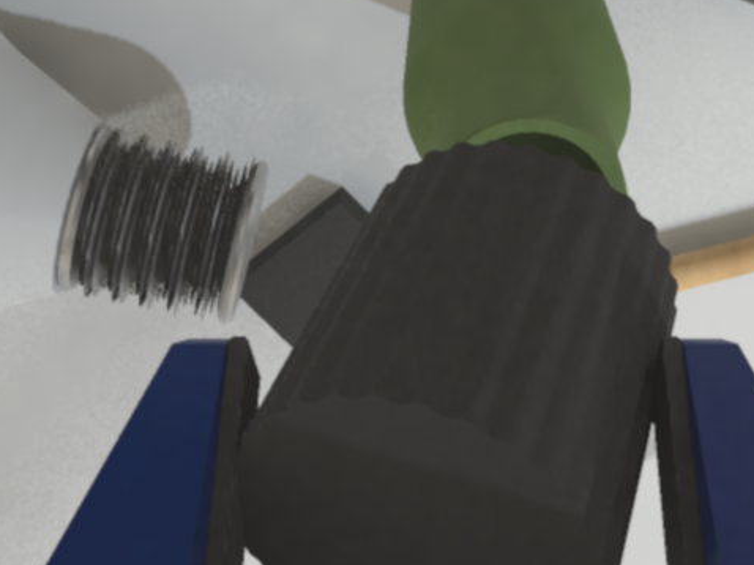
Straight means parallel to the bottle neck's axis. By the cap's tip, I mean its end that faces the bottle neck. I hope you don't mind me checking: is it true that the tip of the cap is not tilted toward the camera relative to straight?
No

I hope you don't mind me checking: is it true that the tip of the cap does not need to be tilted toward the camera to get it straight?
Yes

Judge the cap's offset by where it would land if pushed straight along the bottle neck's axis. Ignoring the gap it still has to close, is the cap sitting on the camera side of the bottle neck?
Yes

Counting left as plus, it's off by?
2 mm

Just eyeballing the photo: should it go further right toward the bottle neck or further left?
It should go further right.

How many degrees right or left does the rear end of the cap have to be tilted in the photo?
18° right.

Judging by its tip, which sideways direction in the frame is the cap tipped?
Right

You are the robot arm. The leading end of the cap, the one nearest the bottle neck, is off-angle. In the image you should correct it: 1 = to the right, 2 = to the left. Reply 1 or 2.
2
